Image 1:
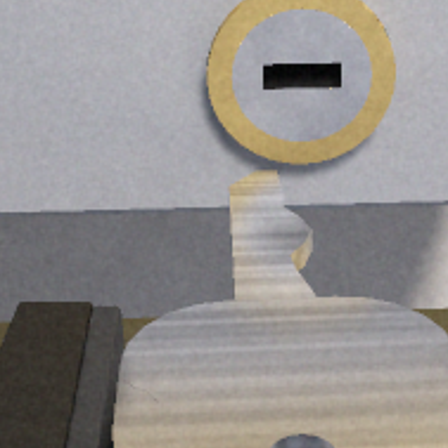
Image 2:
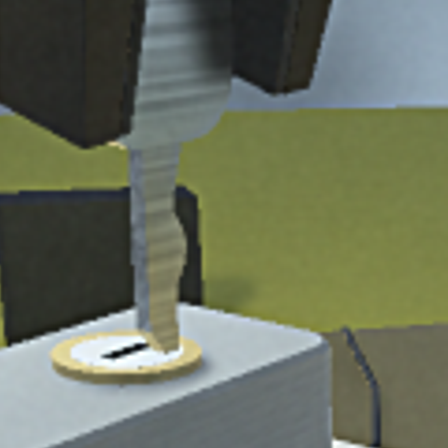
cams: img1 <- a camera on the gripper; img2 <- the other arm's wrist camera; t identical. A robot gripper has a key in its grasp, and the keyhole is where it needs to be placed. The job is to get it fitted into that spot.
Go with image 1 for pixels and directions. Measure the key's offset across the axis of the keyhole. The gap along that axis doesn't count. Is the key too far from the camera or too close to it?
Too far from the camera, by 8.6 mm.
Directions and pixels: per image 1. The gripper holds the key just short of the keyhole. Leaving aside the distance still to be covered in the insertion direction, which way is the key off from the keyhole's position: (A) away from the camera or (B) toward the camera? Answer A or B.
A
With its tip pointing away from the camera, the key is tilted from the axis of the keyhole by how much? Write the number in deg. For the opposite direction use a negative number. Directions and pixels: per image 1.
-1
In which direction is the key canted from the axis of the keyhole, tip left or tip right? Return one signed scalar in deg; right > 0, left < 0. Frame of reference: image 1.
-1
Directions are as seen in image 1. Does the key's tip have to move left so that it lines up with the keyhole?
No
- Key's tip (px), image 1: (265, 181)
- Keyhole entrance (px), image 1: (301, 75)
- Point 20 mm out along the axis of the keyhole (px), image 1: (319, 163)
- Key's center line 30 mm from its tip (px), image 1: (289, 370)
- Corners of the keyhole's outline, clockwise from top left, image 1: (262, 64), (341, 62), (340, 87), (262, 89)
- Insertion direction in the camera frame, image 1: [-0.06, -0.22, 0.97]
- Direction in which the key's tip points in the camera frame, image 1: [-0.07, -0.24, 0.97]
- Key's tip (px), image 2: (165, 350)
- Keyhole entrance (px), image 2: (127, 351)
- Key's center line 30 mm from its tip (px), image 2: (154, 78)
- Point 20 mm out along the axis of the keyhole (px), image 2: (114, 180)
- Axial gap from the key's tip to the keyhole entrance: 2.6 mm
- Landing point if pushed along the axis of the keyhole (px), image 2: (166, 372)
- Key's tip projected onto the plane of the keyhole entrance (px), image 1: (264, 169)
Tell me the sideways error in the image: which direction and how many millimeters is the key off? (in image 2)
Right, 4.3 mm
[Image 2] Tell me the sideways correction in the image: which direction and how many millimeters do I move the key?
Left, 4.3 mm
